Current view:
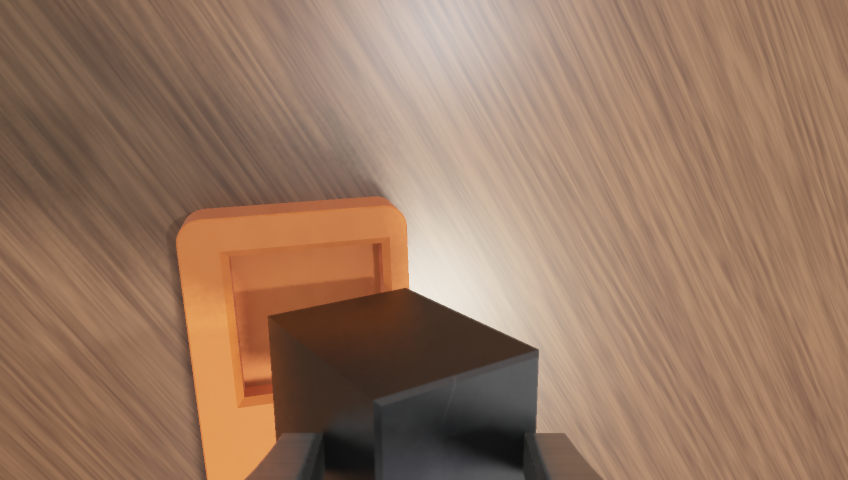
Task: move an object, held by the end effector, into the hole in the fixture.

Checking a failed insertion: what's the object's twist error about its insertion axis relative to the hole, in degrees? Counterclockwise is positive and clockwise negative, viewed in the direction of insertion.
-2°
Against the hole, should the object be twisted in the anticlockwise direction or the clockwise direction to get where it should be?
anticlockwise
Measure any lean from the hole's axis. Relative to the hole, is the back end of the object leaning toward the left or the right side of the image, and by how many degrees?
Toward the right side, 20 degrees
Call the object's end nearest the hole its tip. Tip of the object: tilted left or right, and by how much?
Left by 20°
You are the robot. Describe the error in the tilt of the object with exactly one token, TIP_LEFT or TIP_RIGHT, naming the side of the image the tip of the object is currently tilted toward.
TIP_LEFT
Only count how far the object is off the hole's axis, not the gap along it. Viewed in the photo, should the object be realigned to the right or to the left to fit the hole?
Left
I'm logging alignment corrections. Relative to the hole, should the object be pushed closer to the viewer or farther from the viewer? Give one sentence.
It should be pushed closer to the viewer.
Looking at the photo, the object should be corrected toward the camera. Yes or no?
Yes
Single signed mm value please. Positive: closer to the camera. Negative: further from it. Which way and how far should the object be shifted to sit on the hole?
7.4
